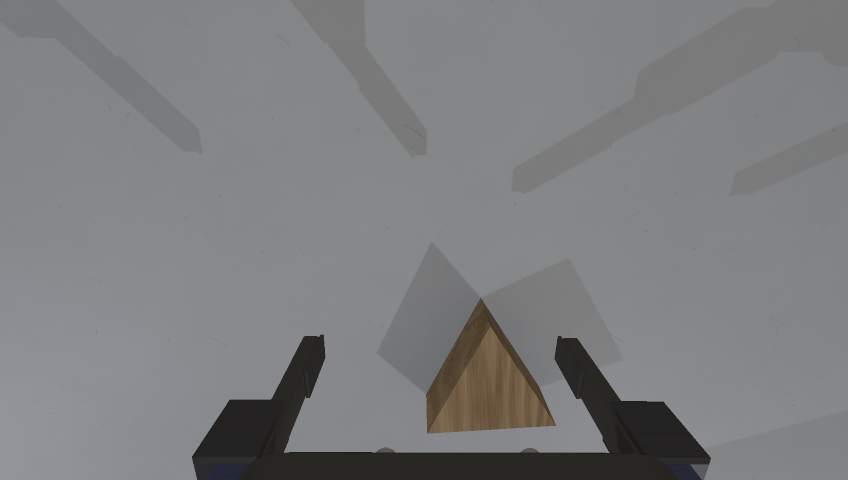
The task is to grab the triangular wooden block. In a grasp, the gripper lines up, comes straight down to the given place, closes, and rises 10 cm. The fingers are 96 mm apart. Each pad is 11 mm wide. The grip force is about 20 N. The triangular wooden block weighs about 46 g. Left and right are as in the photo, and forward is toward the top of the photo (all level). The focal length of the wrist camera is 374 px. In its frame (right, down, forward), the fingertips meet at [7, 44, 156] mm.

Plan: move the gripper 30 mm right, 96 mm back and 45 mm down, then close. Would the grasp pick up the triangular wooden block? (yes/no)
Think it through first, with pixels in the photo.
Open fingertips: [405, 436] and [561, 437]
Their height above the table: 19 mm
Way in: clear.
Between the pads: nothing. They close 10 mm to the side of it.
Answer: no

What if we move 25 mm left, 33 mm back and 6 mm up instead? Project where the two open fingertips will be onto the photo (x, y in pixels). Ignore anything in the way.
[270, 420] and [494, 421]

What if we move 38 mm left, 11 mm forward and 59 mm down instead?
[279, 265] and [452, 267]

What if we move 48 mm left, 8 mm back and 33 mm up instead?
[160, 425] and [445, 426]

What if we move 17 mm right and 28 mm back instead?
[368, 399] and [586, 400]
